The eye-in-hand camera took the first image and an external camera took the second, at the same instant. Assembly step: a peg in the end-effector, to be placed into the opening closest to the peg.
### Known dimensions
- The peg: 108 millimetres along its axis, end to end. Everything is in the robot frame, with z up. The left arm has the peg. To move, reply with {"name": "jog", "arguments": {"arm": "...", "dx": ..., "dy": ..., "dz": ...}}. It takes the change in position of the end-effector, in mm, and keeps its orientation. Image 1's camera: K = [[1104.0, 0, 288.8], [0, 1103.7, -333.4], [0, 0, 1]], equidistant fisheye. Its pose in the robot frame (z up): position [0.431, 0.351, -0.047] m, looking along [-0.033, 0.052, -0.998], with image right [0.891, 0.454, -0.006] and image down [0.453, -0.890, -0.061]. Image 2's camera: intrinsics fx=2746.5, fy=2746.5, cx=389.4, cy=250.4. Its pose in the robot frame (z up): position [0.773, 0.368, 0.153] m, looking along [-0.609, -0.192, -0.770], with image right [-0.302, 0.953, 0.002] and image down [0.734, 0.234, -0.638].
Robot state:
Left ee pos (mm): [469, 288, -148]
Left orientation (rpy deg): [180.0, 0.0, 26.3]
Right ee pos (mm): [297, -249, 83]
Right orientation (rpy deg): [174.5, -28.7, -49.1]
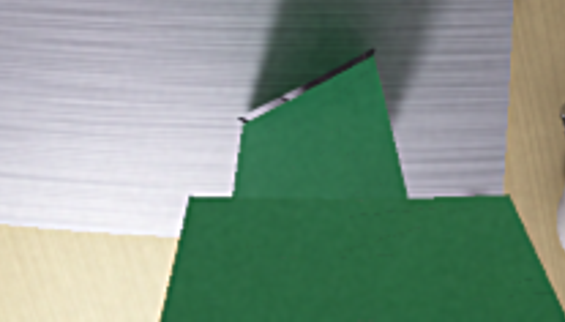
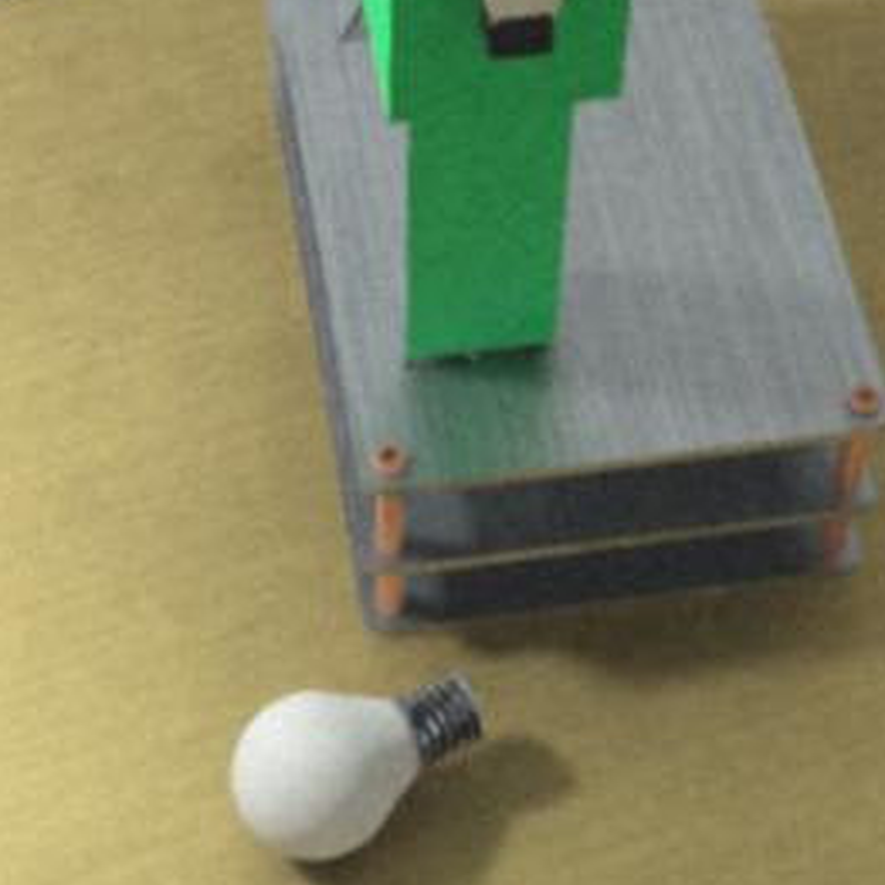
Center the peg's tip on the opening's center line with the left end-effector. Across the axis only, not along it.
{"name": "jog", "arguments": {"arm": "left", "dx": 0, "dy": 0, "dz": 0}}
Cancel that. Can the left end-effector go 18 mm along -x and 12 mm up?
{"name": "jog", "arguments": {"arm": "left", "dx": -18, "dy": 0, "dz": 12}}
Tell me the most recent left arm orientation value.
[180.0, 0.0, 26.3]
